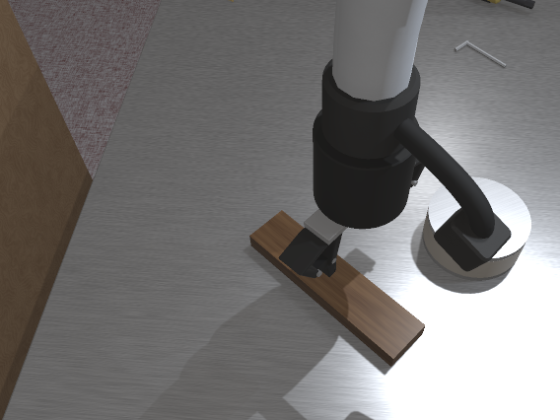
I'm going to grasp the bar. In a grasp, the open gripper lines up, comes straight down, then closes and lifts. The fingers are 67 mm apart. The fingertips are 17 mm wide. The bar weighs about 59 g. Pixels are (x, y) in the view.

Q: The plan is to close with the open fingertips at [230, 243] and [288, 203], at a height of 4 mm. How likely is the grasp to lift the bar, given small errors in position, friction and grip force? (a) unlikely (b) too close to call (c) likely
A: a
